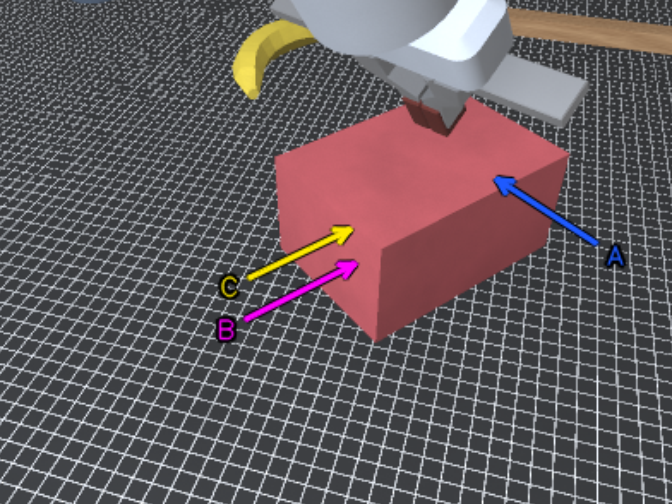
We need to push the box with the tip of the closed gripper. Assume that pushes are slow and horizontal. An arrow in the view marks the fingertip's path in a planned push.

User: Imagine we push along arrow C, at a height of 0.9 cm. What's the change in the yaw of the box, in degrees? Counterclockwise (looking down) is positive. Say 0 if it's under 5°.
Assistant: -11
